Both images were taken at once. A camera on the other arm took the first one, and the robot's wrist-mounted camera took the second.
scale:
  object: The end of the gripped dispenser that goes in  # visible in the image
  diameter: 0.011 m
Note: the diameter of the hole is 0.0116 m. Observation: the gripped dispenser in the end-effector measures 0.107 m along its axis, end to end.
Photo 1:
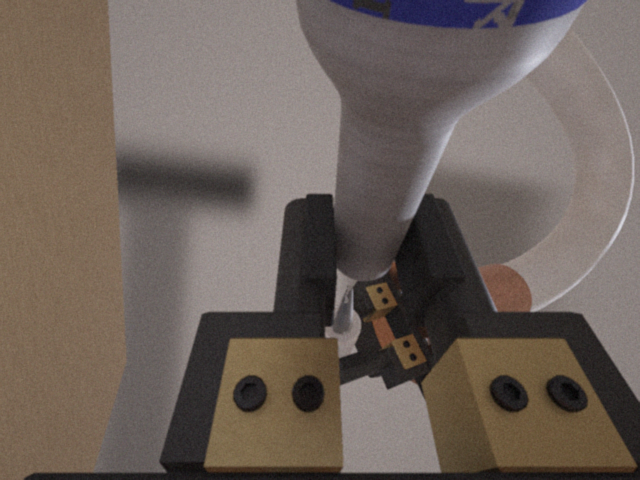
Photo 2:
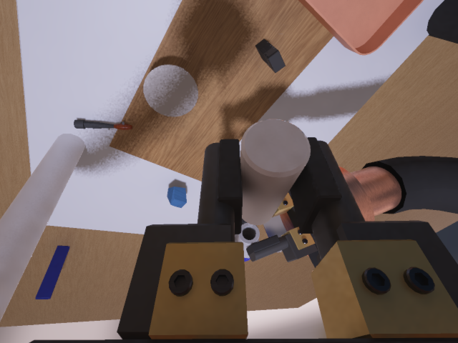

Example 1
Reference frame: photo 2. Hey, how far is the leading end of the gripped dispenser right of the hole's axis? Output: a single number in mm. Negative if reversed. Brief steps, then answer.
Tip at [250, 225], hole at [249, 232]
Gap along the axis ≈ 27.1 mm
Pushed straight in, it lands at [247, 232]
Its miss has a component of 1.2 px left
Scale that way ≈ 1.2 px/mm
Offset = 1.2 / 1.2 = 1.0 mm
Final answer: -1.0
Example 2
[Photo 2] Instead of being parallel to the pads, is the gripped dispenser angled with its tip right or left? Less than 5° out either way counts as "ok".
ok
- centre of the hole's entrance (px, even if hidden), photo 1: [361, 252]
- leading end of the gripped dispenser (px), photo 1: [349, 287]
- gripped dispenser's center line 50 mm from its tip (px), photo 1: [341, 326]
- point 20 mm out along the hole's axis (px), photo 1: [354, 281]
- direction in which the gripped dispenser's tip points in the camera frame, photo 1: [0.00, -0.54, -0.84]
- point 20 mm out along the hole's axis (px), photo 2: [250, 228]
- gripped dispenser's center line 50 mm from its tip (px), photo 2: [256, 204]
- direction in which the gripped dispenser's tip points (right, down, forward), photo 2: [0.03, 0.45, 0.89]
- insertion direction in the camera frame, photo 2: [0.02, 0.45, 0.89]
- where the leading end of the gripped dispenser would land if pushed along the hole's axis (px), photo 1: [358, 250]
